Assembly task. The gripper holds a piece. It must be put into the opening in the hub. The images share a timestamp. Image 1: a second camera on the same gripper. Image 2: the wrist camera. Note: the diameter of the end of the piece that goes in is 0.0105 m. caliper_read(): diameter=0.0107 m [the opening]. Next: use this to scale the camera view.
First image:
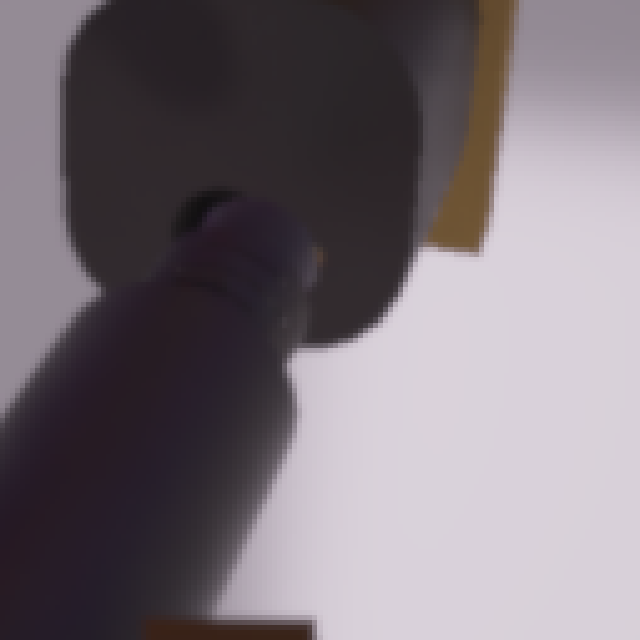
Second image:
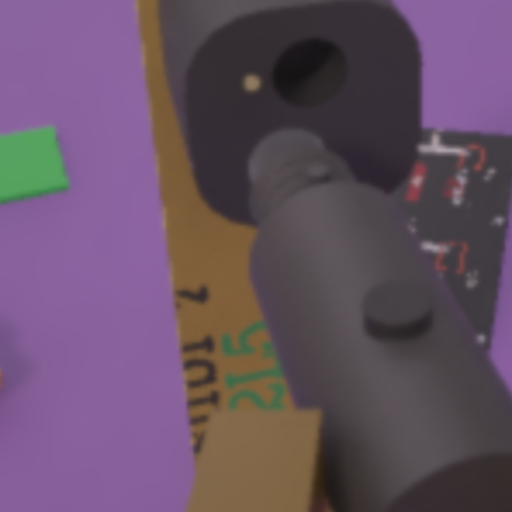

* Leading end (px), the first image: (258, 250)
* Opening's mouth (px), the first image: (225, 242)
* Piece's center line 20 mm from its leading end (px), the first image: (183, 378)
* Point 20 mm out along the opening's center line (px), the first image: (158, 346)
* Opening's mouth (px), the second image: (310, 73)
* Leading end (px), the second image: (287, 163)
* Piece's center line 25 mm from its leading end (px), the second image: (337, 268)
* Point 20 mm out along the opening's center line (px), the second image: (348, 146)
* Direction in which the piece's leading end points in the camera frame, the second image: [-0.33, -0.41, 0.85]
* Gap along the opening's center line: 12.0 mm
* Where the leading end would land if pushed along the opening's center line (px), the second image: (269, 118)
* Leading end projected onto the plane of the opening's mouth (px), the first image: (293, 192)

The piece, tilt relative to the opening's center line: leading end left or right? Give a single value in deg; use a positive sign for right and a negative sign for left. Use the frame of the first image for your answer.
+0.7

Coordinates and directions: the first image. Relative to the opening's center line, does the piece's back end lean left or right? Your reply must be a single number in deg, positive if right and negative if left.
-0.7

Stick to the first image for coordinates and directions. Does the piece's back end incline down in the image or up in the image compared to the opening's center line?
Down

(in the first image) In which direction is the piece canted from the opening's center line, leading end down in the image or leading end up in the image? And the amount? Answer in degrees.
2.8° up

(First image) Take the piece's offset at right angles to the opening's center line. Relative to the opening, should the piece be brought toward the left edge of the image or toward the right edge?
It should be brought toward the left edge.

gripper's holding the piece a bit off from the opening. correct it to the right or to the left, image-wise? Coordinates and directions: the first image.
to the left

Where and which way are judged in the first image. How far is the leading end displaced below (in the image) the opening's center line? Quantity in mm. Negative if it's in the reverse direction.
-6.1

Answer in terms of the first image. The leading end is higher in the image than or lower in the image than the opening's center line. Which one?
Higher

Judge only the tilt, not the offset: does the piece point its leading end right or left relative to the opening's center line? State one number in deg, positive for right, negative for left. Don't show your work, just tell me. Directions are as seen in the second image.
-1.5
